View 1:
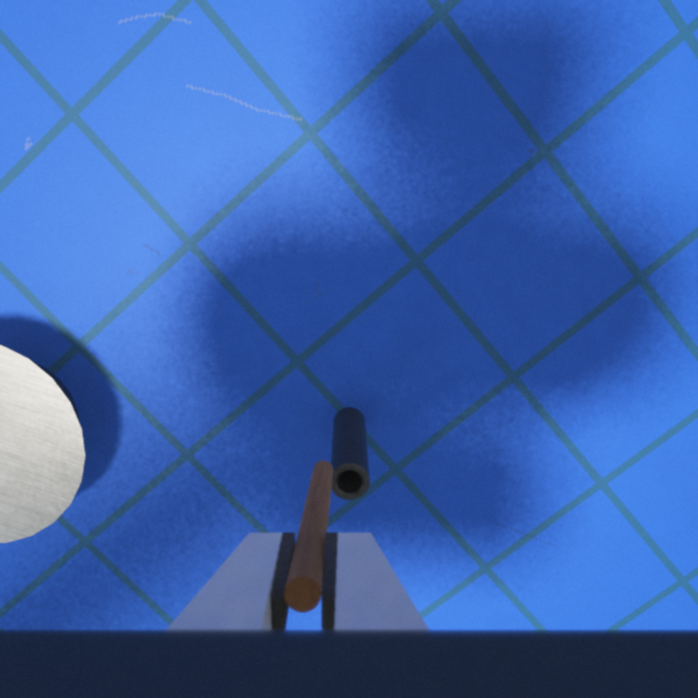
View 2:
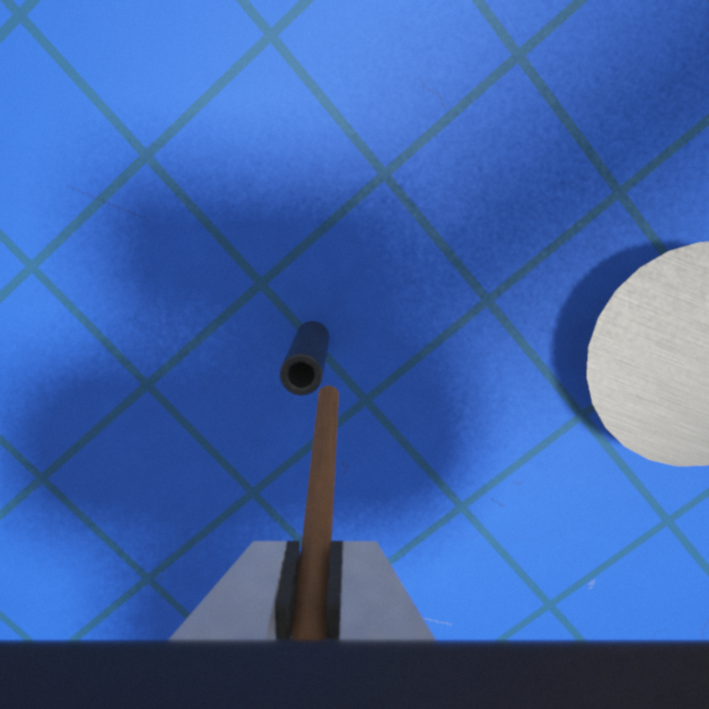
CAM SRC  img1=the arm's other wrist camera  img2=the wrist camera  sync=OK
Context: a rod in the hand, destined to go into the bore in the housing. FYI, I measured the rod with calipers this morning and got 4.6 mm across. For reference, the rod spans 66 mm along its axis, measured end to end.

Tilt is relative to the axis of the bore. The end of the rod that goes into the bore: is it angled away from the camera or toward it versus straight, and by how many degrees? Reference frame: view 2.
Toward the camera, 11°

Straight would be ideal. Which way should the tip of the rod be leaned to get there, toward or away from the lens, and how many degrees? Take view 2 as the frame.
Away from the lens, 11°

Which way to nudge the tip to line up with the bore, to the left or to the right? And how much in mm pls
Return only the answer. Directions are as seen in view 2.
Left, 6.9 mm

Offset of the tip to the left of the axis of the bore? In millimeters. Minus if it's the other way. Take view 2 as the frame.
-6.9

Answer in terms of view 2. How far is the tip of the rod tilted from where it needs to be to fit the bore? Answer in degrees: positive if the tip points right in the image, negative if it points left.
-2°

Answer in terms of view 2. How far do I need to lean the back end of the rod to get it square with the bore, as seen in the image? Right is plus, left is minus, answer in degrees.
-2°

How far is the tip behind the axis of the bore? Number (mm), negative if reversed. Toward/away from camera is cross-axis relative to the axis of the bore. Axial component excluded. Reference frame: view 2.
2.5

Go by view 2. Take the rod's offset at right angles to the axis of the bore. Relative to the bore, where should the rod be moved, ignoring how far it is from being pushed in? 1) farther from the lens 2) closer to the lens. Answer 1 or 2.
2
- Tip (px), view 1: (323, 470)
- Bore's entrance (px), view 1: (349, 482)
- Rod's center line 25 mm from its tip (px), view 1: (318, 500)
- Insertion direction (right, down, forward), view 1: [0.00, -0.23, 0.97]
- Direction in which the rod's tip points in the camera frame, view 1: [0.00, -0.03, 1.00]
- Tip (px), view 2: (328, 394)
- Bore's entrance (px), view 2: (300, 375)
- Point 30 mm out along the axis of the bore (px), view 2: (286, 421)
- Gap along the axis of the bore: 1.5 mm
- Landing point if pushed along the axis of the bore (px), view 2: (328, 392)
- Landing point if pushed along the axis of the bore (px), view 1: (323, 467)
